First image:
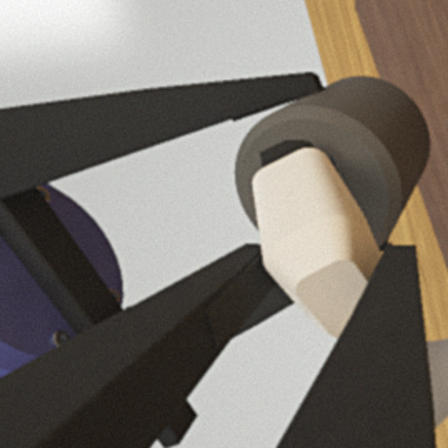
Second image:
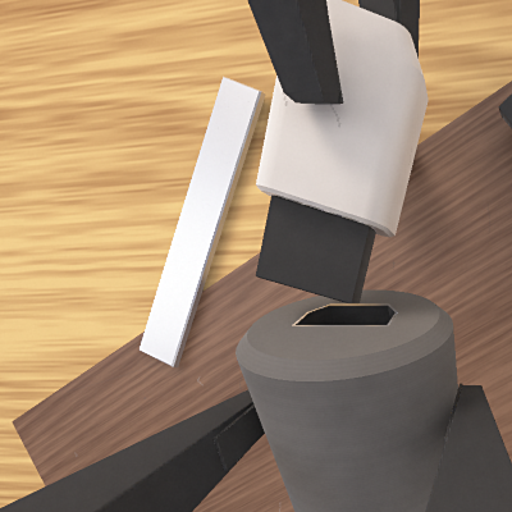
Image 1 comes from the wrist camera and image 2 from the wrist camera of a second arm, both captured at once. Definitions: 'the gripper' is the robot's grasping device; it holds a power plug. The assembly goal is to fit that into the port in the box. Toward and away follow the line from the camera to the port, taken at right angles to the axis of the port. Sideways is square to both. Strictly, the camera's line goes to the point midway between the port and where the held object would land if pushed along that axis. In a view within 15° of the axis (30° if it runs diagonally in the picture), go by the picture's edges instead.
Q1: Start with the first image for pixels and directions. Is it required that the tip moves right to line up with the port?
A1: Yes
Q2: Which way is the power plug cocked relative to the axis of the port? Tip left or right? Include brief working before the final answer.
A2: Tip at (302, 172)
30 mm back along its center line: (325, 245)
If it were straight, that would be at (238, 226)
The difference has a component of 73.8 px right
At about 5.79 px/mm, that's 73.8 / 5.79 = 12.7 mm
Its tail end leans asin(12.7 / 30) = 25° that way, so its tip points left
Answer: Left
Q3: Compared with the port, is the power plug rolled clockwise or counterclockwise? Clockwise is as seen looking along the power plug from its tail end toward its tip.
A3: Counterclockwise
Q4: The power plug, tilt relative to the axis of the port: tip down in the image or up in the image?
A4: Up
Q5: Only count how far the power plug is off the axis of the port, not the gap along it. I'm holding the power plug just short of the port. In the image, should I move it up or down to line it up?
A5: down
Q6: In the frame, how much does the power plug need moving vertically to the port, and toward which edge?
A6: 5.6 mm, toward the bottom edge
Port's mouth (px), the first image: (322, 189)
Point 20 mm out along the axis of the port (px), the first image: (289, 223)
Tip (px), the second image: (313, 291)
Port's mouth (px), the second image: (350, 314)
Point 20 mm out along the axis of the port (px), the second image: (327, 203)
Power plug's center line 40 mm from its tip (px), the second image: (363, 65)
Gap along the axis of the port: 4.7 mm
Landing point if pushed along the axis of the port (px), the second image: (319, 315)
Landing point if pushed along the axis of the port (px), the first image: (310, 166)
